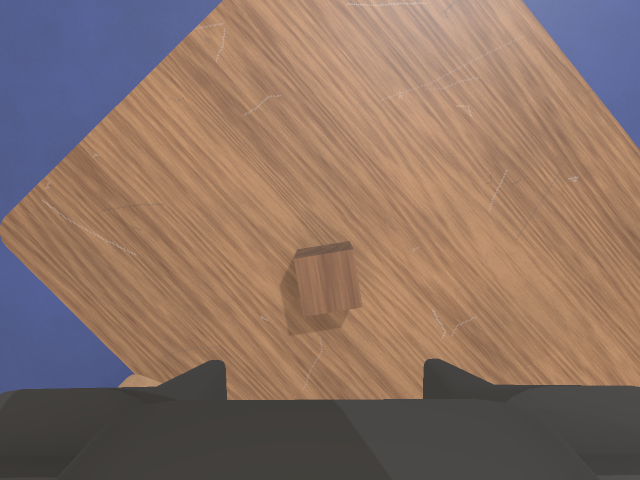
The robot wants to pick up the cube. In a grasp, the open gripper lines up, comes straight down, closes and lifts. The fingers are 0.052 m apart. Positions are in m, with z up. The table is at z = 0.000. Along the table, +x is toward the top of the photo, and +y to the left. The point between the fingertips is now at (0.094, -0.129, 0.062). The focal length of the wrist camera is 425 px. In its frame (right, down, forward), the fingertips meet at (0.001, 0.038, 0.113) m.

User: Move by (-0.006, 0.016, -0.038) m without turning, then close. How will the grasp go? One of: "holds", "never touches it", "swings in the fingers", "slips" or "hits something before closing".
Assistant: never touches it

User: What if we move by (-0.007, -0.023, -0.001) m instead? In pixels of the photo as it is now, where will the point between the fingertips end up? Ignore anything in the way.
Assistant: (409, 406)

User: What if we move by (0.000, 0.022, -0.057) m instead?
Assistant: (268, 316)

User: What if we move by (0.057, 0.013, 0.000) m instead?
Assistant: (270, 163)
